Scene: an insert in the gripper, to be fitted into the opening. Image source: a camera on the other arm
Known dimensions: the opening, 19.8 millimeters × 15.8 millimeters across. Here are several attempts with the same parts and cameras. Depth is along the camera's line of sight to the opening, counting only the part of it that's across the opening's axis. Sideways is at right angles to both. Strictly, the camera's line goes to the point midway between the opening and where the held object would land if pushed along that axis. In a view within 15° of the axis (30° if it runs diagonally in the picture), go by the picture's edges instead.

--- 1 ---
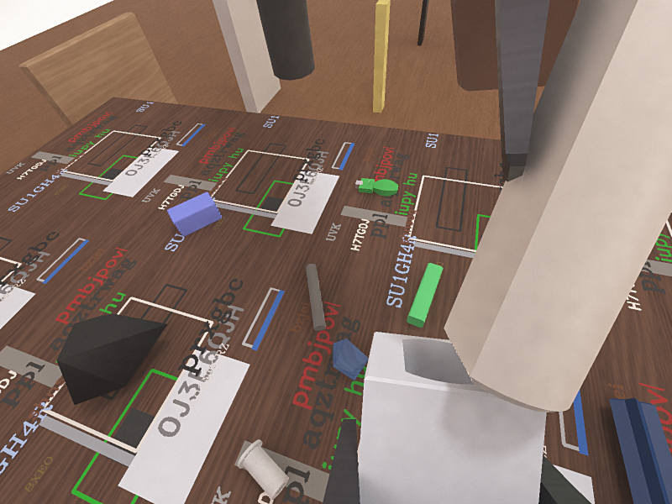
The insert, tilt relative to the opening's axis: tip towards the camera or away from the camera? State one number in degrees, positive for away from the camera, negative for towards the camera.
1.1
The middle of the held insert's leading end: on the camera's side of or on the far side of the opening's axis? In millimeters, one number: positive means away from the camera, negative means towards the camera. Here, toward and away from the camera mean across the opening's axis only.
-8

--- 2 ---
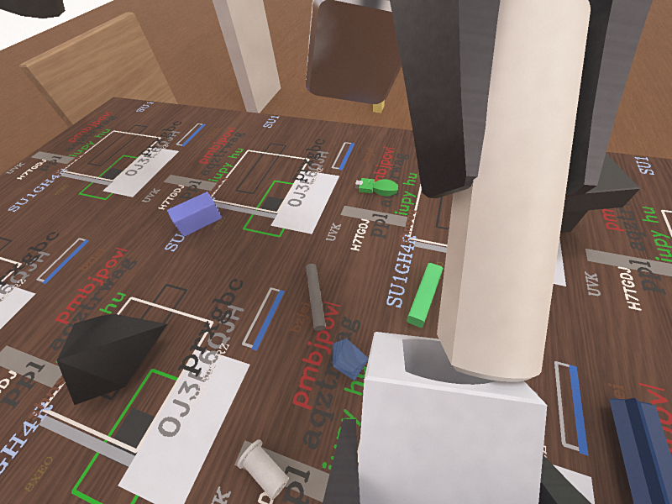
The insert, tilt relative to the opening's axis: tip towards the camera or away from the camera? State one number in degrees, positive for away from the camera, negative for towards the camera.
0.3

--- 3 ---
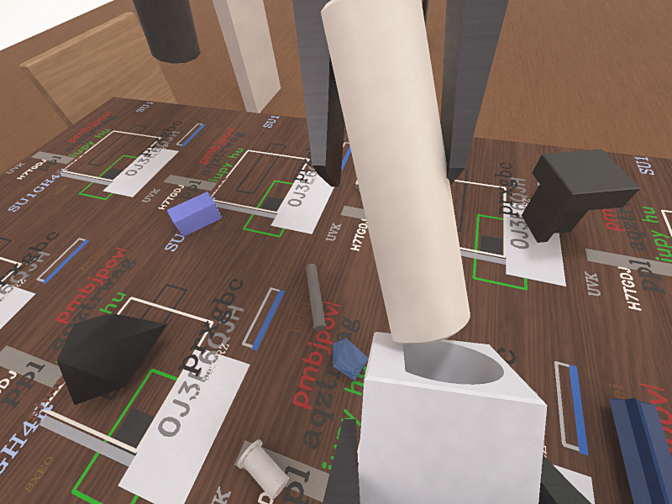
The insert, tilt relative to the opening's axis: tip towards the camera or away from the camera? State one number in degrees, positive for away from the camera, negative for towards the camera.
15.6
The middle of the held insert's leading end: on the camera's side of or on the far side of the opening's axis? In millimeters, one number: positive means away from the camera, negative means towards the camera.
7

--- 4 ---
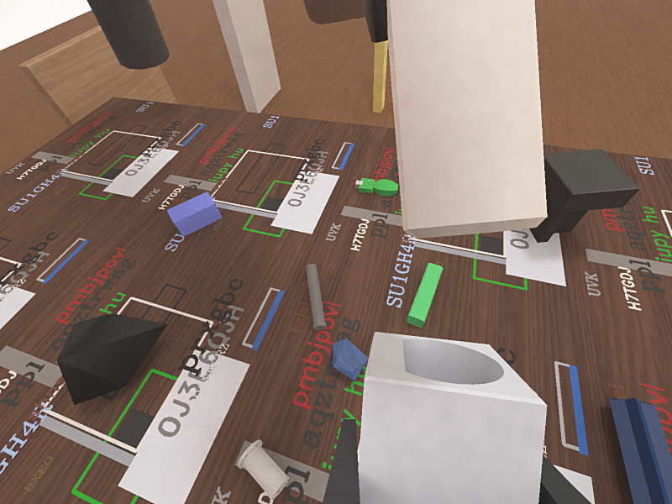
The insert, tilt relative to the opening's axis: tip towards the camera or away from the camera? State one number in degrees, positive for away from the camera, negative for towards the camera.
3.7
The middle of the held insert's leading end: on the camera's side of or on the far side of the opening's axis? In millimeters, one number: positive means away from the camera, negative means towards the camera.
-17
